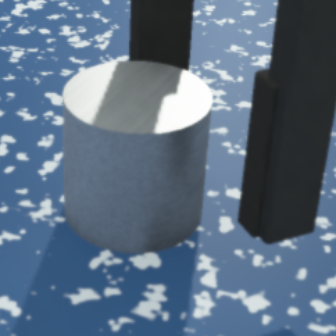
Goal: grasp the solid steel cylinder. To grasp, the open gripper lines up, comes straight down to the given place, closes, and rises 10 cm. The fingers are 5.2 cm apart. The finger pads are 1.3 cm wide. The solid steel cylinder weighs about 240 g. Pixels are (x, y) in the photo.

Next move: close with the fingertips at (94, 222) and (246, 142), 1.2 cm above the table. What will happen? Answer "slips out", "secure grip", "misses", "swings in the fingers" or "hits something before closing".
secure grip
